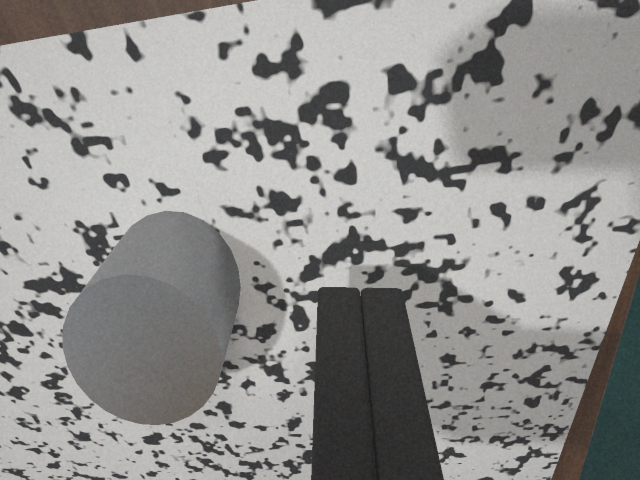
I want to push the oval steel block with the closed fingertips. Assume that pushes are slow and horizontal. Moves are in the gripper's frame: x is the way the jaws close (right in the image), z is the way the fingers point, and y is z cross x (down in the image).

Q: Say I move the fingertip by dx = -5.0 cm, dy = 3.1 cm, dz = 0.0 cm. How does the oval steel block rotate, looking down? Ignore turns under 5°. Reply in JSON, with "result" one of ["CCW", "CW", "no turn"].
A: {"result": "CW"}
